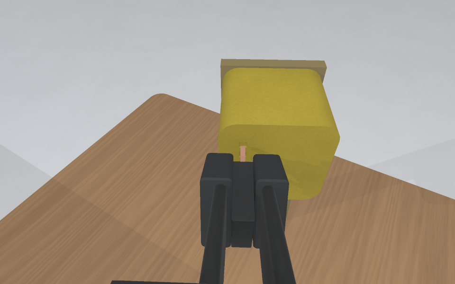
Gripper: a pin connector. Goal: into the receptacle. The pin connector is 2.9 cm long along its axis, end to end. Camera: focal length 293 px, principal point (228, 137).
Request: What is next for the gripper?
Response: It's lined up and straight, so guide it straight in.

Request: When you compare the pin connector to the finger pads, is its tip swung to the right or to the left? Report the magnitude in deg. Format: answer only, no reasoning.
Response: 0.0 deg

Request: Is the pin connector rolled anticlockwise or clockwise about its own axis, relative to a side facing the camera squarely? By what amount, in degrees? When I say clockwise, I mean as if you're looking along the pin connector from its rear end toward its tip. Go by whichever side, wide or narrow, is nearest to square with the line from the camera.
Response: 1.8 deg clockwise
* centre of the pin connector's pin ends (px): (242, 157)
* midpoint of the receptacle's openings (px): (242, 154)
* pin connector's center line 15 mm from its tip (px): (242, 193)
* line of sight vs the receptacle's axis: 48.4 deg
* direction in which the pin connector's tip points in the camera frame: [0.03, -0.71, 0.71]
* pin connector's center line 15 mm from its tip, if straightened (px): (242, 193)
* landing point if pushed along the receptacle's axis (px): (242, 154)
